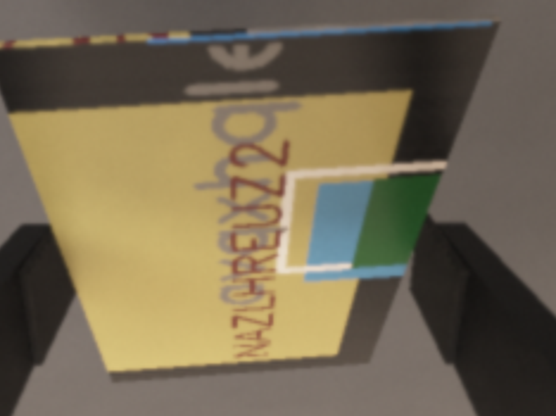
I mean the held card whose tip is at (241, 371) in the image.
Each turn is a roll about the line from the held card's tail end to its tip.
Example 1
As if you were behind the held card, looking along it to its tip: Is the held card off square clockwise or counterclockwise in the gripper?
counterclockwise
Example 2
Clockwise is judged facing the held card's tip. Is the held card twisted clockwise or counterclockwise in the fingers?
clockwise
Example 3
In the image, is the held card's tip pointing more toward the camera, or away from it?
away
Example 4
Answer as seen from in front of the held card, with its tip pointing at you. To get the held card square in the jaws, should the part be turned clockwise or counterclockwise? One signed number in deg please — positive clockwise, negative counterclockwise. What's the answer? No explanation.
-5
